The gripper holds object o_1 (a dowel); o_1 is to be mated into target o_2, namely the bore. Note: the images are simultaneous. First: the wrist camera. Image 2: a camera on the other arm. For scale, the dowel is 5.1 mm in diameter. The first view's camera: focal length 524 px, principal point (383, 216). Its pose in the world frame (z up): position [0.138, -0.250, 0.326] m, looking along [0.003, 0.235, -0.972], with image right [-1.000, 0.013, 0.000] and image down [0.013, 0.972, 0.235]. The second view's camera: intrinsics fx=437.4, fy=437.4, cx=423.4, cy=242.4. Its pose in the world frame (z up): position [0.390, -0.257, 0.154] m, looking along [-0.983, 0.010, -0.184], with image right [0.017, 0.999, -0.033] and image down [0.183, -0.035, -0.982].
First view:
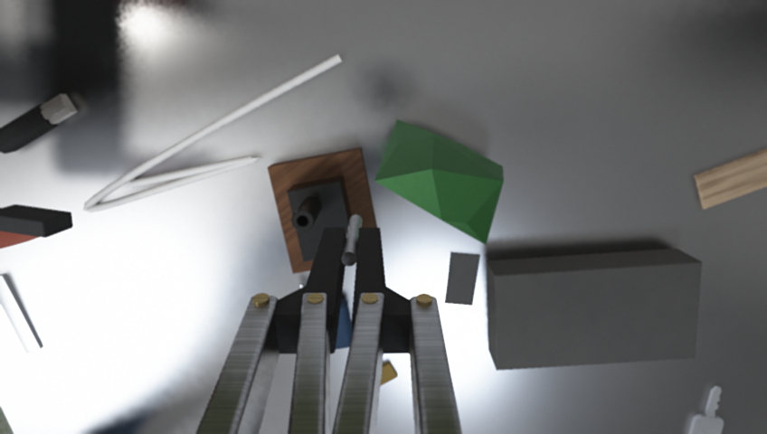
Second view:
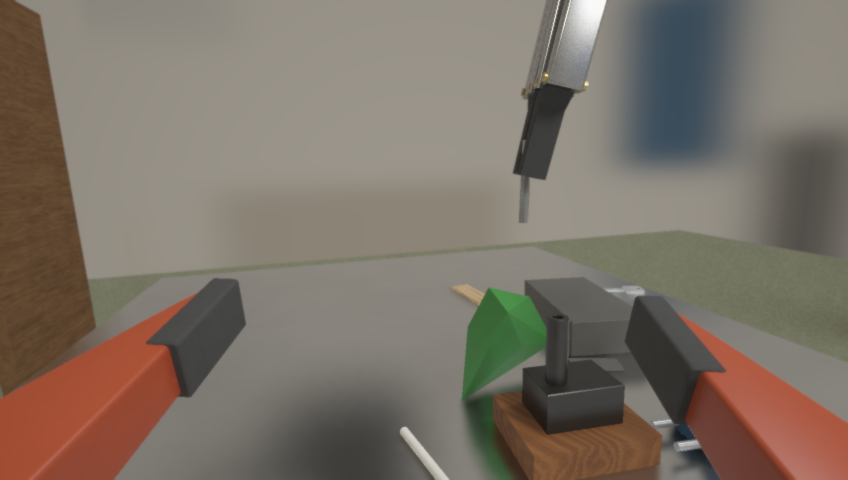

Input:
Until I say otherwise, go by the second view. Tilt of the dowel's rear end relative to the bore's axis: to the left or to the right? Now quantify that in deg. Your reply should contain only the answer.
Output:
2° right
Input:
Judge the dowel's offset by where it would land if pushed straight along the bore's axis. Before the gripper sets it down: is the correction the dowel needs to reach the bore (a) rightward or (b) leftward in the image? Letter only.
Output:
a
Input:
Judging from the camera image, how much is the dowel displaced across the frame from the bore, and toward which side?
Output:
18.5 mm toward the left
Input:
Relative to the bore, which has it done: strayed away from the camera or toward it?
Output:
away
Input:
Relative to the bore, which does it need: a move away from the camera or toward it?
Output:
toward
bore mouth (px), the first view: (302, 221)
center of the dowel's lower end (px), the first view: (356, 220)
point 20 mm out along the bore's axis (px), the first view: (296, 231)
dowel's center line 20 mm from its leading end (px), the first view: (353, 235)
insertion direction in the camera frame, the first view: [0.00, -0.24, 0.97]
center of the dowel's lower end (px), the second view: (523, 222)
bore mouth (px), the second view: (557, 316)
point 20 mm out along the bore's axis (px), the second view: (558, 278)
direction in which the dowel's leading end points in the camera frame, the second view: [-0.01, 0.98, 0.18]
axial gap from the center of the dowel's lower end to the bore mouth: 44.8 mm
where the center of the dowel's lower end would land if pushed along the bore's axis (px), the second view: (522, 299)
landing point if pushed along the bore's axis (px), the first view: (360, 198)
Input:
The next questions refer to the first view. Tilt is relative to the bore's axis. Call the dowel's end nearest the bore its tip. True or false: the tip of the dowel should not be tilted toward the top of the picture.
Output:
True
